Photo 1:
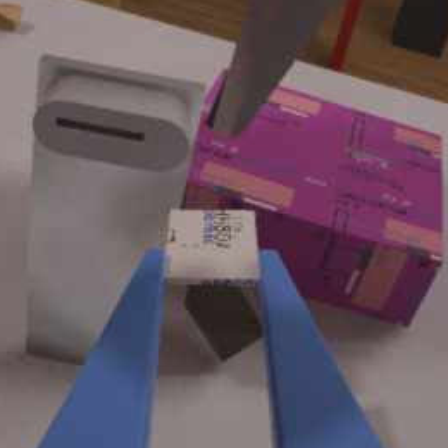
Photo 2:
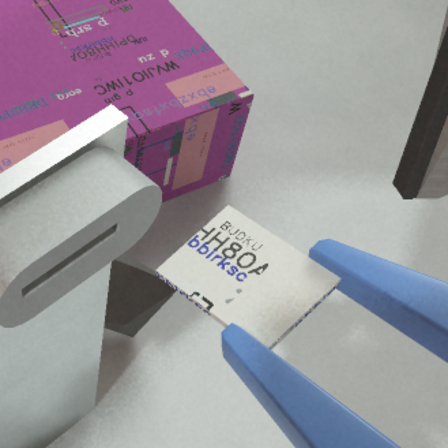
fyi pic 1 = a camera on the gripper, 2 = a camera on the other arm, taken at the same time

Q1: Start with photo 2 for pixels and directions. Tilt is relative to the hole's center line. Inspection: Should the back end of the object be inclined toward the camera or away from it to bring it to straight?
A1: The back end should be inclined 6° away from the camera.

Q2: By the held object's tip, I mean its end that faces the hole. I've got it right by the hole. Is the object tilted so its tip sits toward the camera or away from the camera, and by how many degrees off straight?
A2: Tip away from the camera, 6°

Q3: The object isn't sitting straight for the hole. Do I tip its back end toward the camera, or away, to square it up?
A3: Away

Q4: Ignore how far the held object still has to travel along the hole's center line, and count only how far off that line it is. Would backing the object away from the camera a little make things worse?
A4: Yes

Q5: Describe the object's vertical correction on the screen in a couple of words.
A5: Move it down

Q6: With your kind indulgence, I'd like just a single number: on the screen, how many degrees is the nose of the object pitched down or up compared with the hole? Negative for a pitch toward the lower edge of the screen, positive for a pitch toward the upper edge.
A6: -3°

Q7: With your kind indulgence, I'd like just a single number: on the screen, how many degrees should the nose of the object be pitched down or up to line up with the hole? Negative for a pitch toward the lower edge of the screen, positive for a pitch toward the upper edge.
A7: +3°

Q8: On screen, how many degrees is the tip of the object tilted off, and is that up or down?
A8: 3°, down

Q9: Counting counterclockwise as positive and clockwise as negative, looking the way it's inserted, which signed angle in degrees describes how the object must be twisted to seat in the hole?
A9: -10°
